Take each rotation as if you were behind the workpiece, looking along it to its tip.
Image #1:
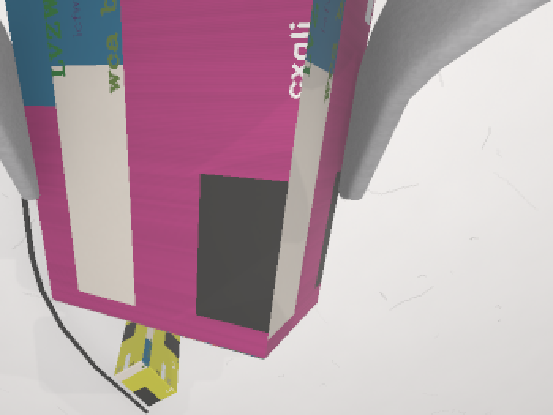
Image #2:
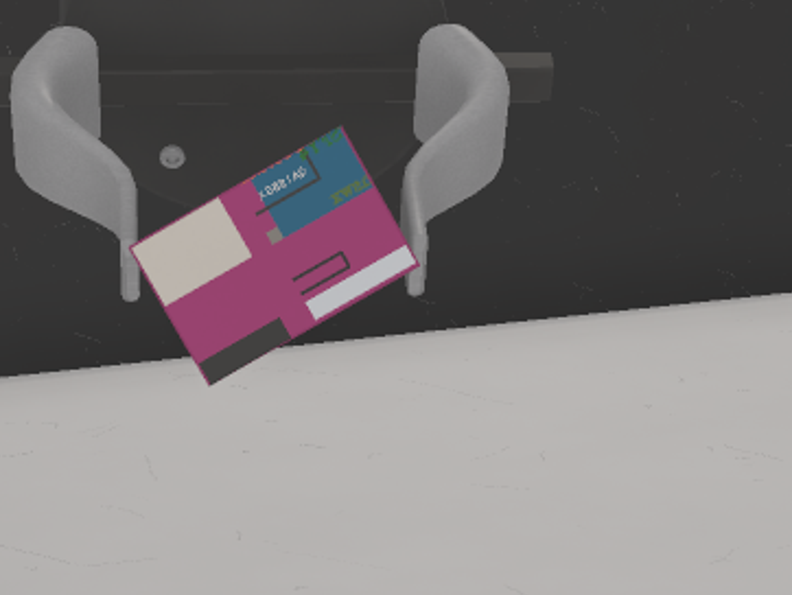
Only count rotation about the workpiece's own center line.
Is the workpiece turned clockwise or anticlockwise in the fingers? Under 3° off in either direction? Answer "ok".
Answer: Clockwise
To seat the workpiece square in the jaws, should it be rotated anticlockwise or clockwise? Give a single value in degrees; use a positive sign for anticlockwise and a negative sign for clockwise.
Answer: 29
